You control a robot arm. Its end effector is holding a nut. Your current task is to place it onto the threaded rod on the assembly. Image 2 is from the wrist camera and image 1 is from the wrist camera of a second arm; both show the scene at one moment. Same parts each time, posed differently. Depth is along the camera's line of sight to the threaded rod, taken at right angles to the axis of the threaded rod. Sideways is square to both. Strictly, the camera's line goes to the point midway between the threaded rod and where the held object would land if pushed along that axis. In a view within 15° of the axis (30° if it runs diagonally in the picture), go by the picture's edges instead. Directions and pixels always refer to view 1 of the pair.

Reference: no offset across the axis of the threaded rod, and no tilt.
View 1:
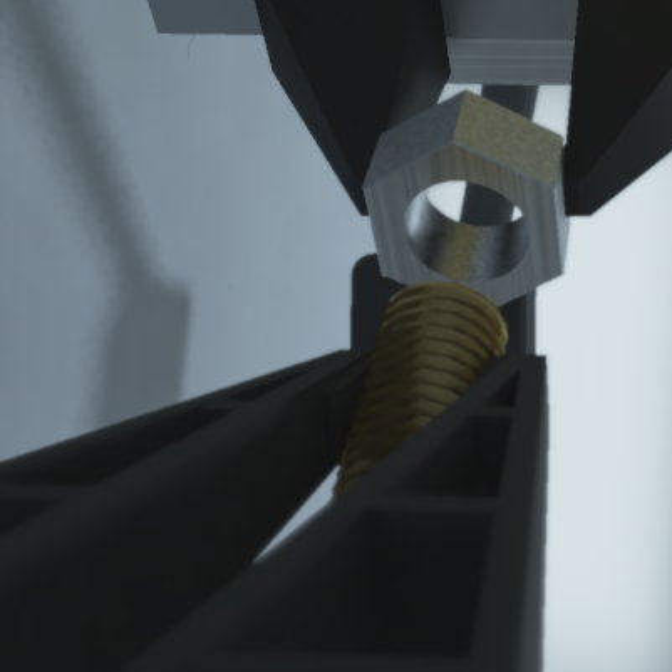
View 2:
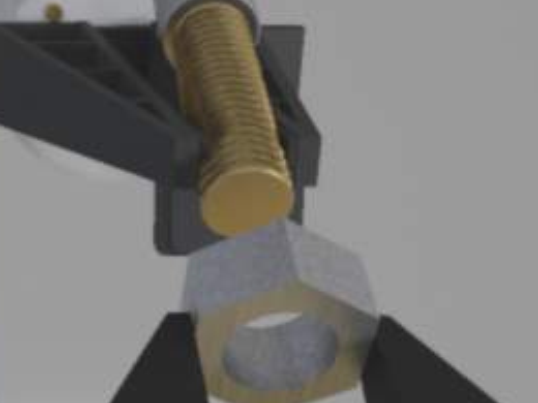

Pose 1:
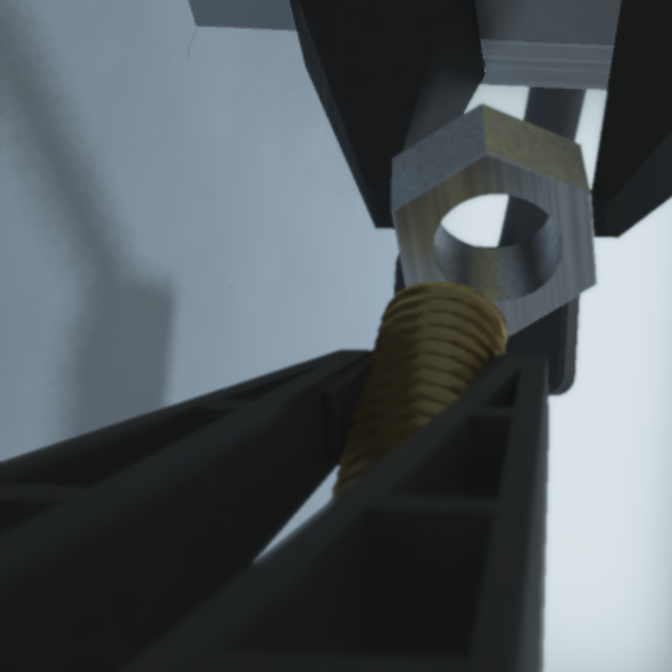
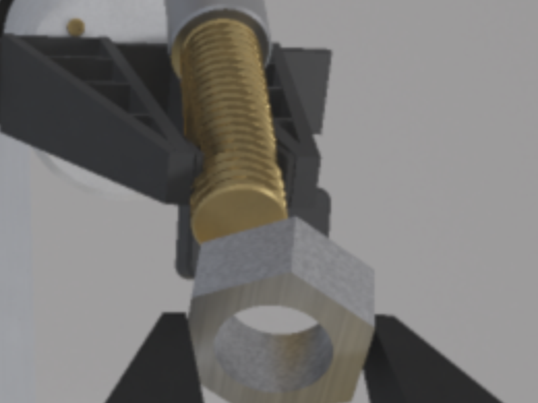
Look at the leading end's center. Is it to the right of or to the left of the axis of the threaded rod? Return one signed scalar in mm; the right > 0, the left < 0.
5
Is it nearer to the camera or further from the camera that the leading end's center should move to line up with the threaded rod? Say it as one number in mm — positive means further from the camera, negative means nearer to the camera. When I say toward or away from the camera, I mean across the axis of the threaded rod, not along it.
3
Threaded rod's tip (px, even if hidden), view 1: (445, 326)
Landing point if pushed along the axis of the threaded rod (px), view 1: (486, 316)

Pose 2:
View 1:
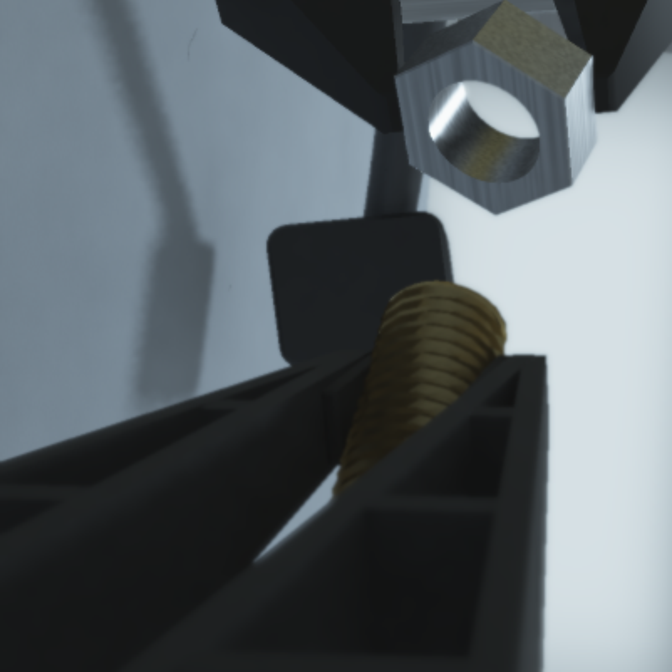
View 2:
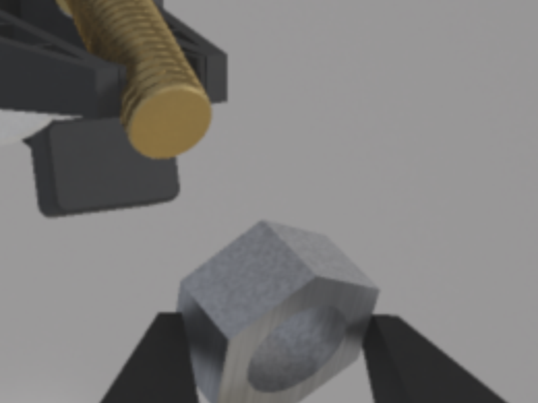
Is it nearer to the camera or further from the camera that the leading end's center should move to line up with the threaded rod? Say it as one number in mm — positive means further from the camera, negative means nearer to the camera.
4
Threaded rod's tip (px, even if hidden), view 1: (445, 326)
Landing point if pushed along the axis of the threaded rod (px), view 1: (446, 300)

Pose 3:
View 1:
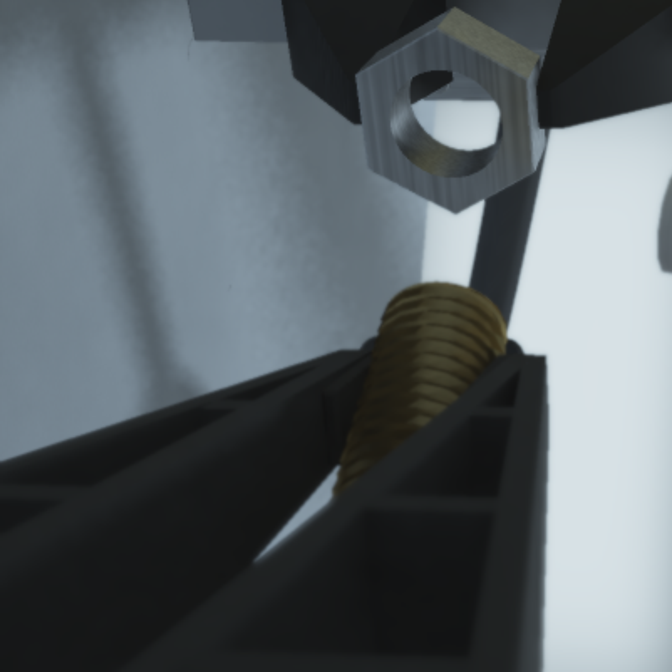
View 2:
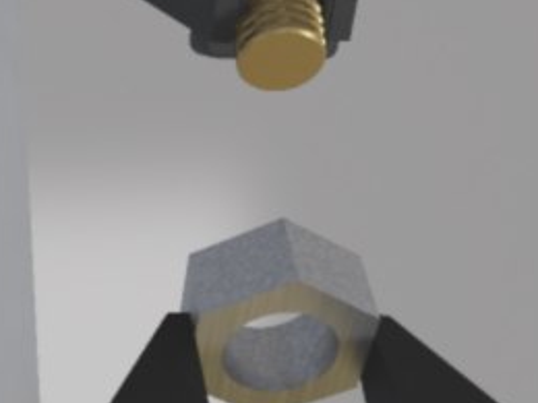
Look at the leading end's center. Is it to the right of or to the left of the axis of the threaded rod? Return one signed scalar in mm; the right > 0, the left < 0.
-6
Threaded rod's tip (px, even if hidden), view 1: (445, 326)
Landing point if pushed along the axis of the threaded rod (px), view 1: (393, 320)

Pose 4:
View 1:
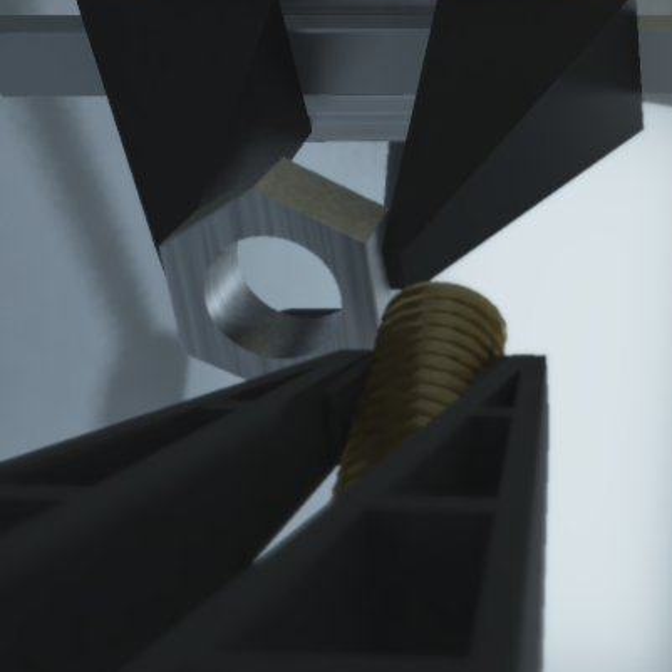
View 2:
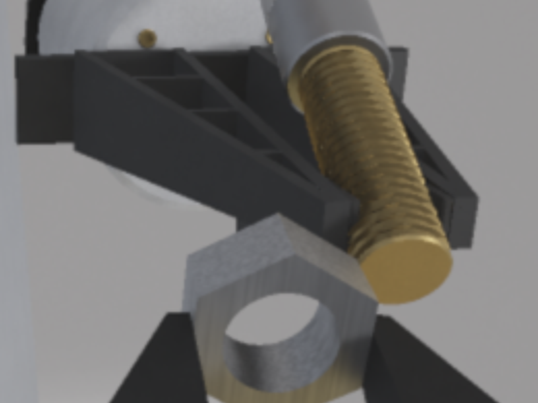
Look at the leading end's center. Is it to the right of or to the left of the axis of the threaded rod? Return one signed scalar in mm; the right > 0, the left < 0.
-21
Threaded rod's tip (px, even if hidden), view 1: (445, 326)
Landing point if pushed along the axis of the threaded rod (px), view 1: (262, 325)

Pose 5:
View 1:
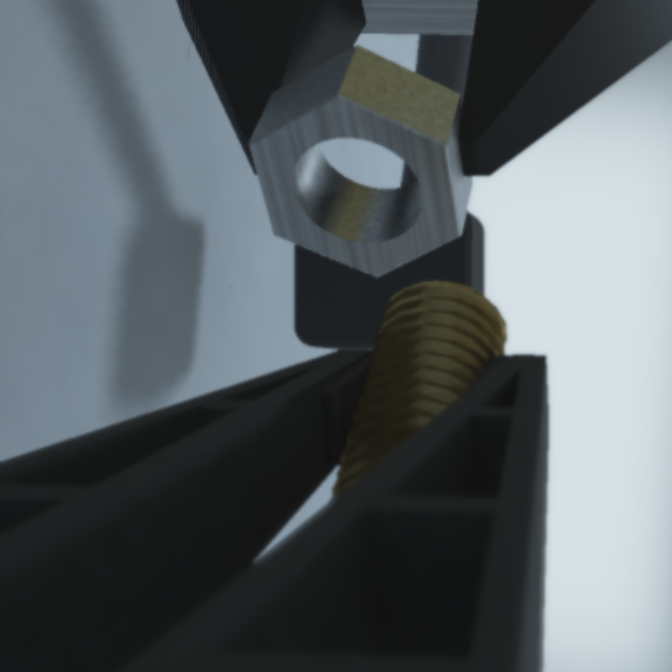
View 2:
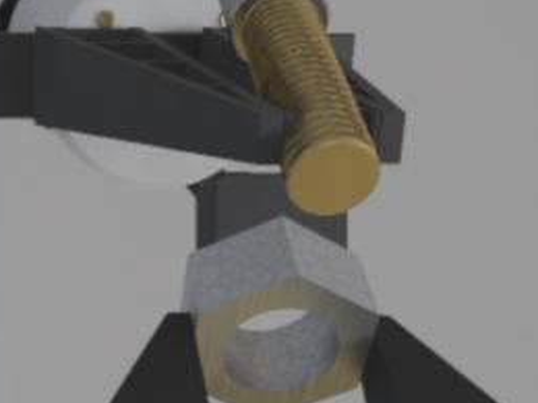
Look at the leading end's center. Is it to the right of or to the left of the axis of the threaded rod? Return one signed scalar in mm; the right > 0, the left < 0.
-15
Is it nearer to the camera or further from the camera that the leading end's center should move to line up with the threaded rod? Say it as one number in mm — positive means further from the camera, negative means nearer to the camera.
0
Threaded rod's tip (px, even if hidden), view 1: (445, 326)
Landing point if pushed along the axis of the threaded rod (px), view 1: (323, 293)
